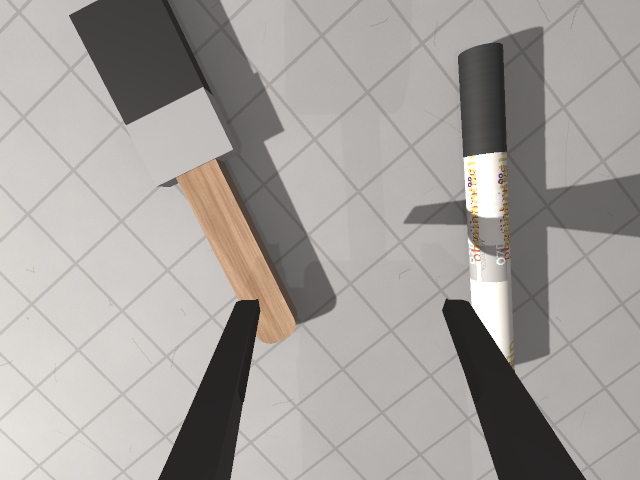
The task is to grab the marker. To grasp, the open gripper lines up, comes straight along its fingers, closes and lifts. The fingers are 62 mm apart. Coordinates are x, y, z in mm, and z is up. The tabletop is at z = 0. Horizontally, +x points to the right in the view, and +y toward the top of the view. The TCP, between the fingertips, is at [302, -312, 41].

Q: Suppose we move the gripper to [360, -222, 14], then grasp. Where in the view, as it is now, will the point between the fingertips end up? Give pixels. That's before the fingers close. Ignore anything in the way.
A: [501, 50]

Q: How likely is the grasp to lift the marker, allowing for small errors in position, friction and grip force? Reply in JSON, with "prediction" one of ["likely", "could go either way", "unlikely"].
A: {"prediction": "could go either way"}
